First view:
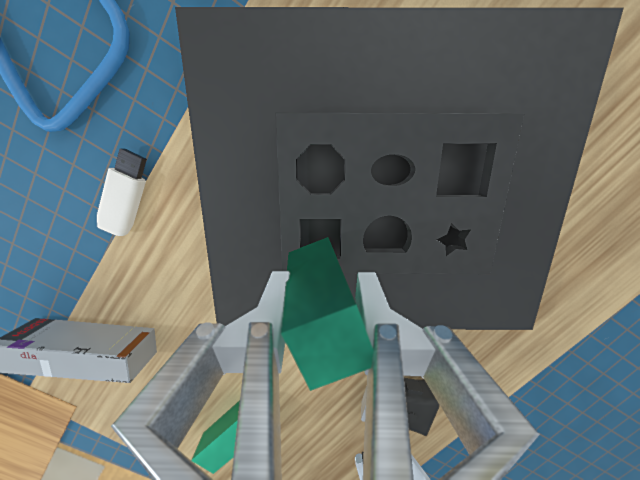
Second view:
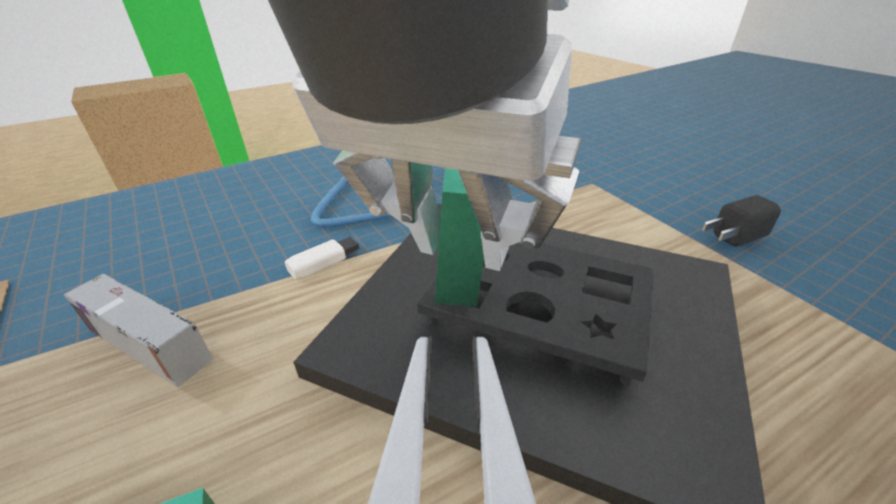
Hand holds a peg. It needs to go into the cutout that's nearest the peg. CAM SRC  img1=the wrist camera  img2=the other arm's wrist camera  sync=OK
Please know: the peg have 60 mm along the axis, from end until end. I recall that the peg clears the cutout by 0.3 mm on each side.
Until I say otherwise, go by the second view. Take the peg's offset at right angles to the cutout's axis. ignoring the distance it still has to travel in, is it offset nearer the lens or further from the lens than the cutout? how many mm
nearer the lens, 8.2 mm
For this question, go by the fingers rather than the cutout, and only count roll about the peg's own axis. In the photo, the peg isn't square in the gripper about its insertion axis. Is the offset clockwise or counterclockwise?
Counterclockwise
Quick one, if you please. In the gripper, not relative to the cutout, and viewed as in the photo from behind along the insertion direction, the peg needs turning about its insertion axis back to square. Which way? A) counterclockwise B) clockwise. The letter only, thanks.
B
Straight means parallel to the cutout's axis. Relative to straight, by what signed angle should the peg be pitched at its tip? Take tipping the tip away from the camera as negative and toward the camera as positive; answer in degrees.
+1.6°
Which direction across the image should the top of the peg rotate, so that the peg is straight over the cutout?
Left
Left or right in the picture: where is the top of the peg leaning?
Right
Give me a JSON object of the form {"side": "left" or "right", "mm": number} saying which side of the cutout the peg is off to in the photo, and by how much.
{"side": "left", "mm": 5.6}
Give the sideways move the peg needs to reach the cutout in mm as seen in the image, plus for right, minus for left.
+5.6 mm
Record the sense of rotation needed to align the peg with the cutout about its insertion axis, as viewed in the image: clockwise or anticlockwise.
clockwise
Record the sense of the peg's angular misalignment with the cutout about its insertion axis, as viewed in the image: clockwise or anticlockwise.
anticlockwise
